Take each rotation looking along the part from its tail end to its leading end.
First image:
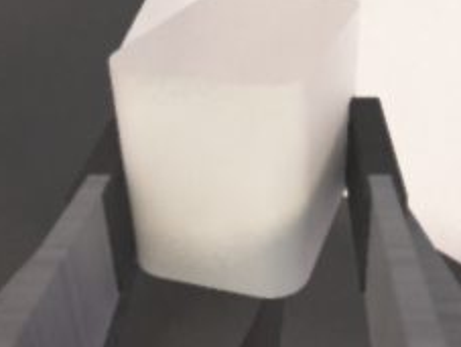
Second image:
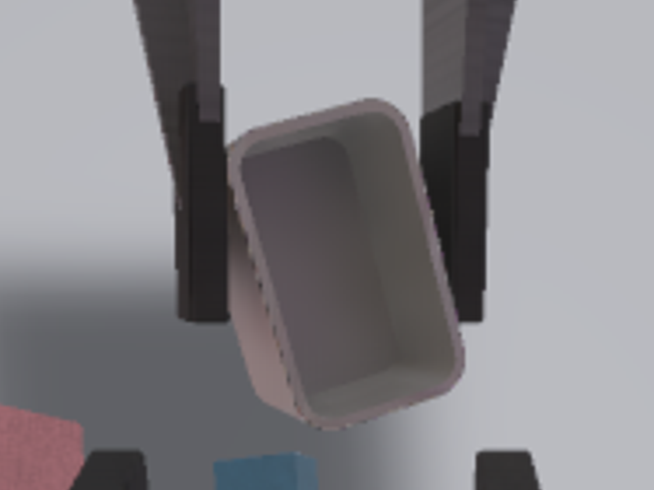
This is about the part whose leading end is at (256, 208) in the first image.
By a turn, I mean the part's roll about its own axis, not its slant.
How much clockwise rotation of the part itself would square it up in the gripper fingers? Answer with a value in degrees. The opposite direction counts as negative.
-16

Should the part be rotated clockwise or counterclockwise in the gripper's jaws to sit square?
Counterclockwise
